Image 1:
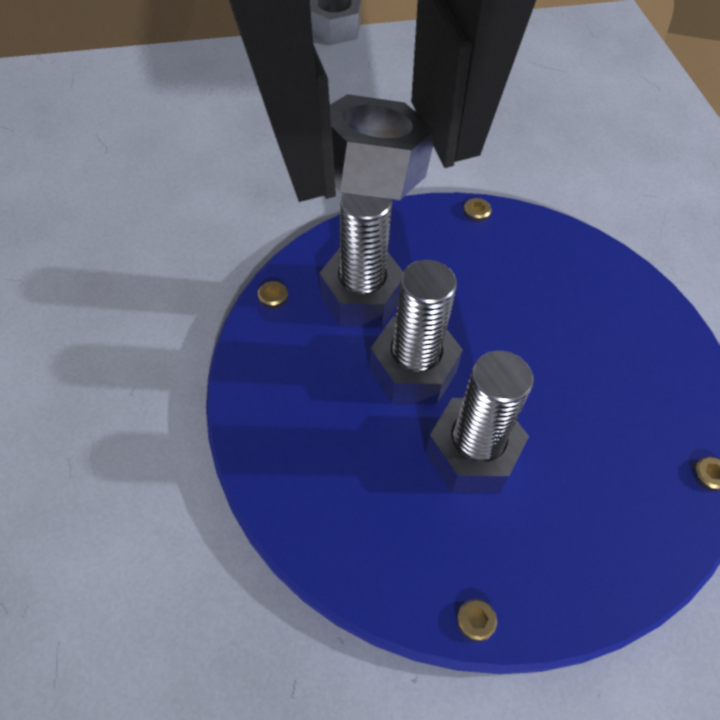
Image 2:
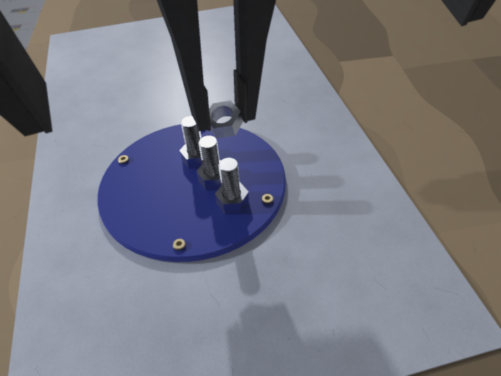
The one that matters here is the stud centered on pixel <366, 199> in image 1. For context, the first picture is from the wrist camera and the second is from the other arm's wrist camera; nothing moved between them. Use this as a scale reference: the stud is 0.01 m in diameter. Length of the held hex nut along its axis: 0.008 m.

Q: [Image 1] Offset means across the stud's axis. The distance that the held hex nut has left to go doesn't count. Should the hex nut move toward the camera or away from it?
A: away

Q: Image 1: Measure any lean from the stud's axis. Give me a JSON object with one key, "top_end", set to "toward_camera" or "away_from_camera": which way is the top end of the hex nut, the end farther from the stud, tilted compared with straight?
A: {"top_end": "away_from_camera"}

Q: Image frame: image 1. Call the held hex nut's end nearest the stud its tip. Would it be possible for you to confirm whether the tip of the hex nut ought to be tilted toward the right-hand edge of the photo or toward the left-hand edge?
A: It ought to be tilted toward the right-hand edge.
